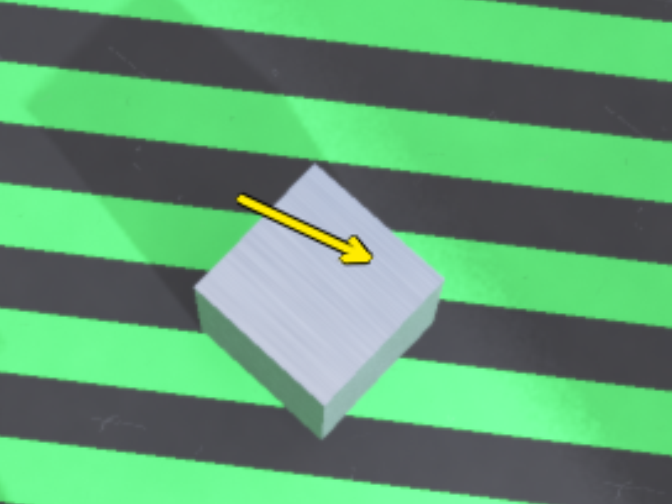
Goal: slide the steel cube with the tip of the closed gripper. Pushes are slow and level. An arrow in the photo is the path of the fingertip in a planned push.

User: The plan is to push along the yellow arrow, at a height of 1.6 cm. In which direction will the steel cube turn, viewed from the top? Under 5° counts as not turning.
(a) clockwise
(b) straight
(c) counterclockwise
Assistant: a
